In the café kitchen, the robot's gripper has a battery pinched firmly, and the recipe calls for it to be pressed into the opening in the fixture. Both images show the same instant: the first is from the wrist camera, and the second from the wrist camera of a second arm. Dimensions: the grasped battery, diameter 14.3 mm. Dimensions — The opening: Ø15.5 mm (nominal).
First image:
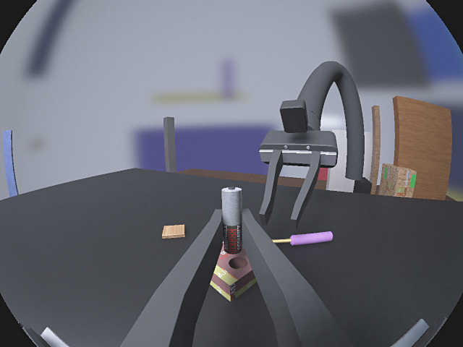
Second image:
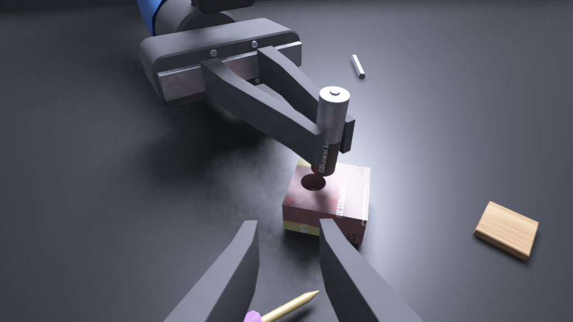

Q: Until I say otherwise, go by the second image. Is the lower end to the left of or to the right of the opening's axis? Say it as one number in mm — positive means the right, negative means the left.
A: 5.3
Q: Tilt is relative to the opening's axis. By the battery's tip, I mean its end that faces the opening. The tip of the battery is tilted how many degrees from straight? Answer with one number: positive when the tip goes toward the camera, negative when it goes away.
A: -4°
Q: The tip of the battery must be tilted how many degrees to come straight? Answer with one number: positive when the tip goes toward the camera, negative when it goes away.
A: +4°
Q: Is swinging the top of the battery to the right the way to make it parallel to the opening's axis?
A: no
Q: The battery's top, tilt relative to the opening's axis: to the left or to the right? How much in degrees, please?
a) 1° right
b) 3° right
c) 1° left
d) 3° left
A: b
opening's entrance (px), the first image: (238, 262)
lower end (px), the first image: (232, 249)
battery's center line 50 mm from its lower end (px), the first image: (231, 189)
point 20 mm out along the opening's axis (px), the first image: (238, 244)
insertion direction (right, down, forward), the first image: [0.02, 0.98, 0.19]
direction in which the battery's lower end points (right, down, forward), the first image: [0.02, 1.00, 0.10]
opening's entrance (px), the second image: (313, 182)
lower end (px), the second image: (322, 168)
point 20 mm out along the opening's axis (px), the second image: (314, 156)
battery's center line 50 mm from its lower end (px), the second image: (334, 93)
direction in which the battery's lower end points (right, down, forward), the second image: [-0.03, 0.73, 0.69]
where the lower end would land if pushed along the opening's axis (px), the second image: (321, 182)
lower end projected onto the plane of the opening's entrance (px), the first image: (233, 260)
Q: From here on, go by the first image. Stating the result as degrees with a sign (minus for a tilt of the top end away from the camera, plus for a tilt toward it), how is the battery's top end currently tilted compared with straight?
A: -6°
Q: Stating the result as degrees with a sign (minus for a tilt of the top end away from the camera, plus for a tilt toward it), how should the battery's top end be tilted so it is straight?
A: +6°
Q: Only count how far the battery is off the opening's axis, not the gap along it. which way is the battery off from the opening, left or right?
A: left
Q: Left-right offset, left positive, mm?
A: 4.1 mm
